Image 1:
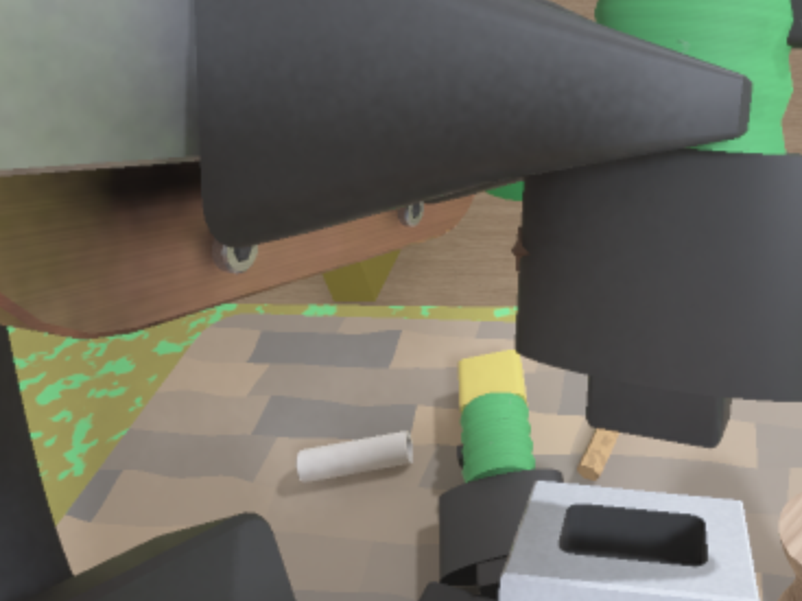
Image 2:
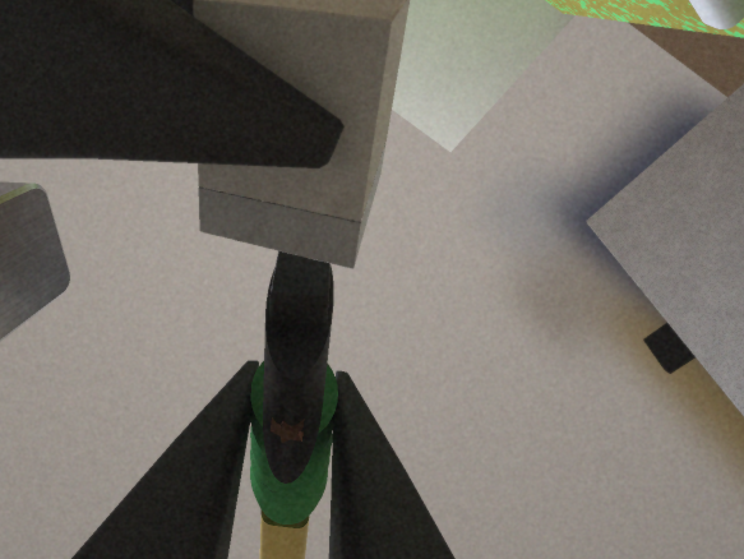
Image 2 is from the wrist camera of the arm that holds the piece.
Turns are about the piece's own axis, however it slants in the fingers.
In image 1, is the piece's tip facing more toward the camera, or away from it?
away
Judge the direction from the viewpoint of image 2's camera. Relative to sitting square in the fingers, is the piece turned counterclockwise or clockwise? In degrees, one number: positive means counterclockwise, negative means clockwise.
0
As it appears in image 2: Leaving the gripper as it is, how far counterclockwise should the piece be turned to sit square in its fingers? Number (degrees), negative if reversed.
0
